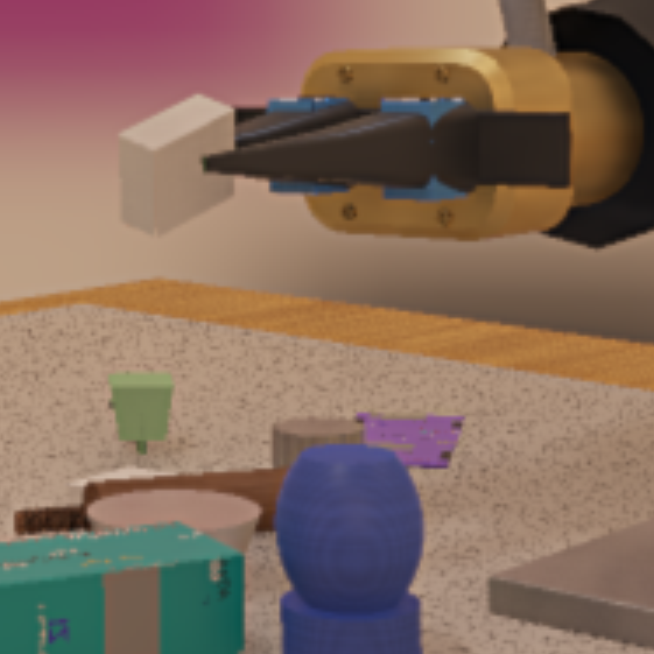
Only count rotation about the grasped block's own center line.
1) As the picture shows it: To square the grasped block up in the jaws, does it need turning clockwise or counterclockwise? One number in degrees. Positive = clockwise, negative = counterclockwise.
-16.6
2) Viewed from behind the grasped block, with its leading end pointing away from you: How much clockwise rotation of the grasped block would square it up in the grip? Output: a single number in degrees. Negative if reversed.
16.6
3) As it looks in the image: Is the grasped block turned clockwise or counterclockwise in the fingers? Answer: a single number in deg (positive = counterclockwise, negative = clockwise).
-16.6
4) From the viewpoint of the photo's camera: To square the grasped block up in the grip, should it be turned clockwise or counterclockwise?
Counterclockwise
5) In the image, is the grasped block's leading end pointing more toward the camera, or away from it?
Toward
